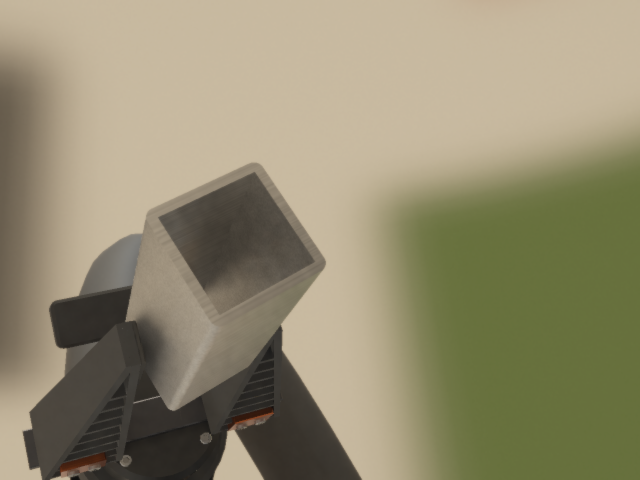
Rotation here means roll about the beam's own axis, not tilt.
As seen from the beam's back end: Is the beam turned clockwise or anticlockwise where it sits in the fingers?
clockwise
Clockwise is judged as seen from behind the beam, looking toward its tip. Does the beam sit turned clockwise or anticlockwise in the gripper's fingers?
clockwise
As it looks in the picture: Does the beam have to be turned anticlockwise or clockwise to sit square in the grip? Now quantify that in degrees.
clockwise, 17°
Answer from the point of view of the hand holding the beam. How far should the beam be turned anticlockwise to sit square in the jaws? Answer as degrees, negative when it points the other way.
17
